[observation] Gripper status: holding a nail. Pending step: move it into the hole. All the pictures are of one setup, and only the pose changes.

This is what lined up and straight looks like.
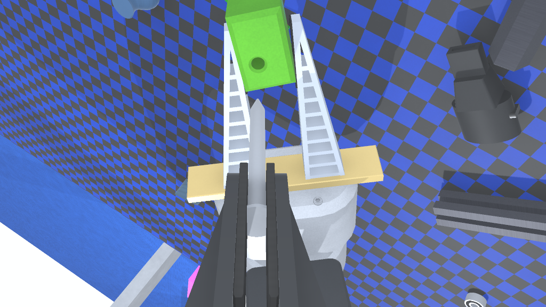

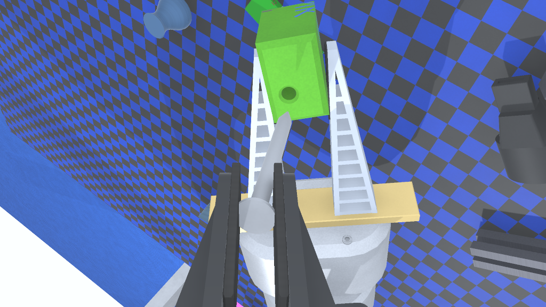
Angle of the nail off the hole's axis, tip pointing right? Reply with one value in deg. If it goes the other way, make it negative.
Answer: 7

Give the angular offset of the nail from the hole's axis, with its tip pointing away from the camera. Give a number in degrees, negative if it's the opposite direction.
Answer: 4

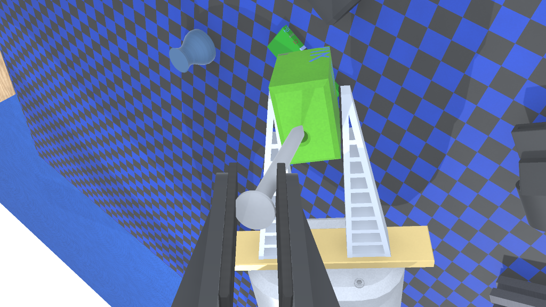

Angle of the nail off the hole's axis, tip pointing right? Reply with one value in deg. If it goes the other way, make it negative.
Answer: 9

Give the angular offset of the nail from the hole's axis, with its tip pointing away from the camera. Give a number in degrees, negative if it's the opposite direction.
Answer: 6

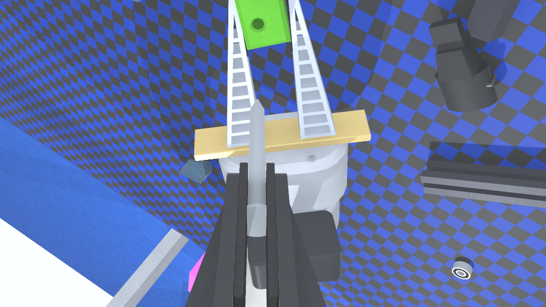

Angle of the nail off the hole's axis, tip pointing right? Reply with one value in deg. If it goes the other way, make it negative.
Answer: 0

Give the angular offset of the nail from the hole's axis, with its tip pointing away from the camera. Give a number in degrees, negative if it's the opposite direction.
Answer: 0

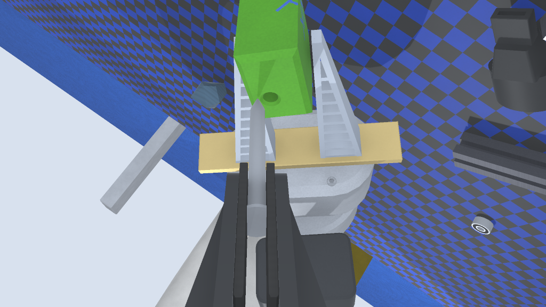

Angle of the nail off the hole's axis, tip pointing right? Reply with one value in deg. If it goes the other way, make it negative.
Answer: -2

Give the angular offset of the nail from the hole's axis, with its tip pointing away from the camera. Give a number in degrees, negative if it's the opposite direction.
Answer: 18
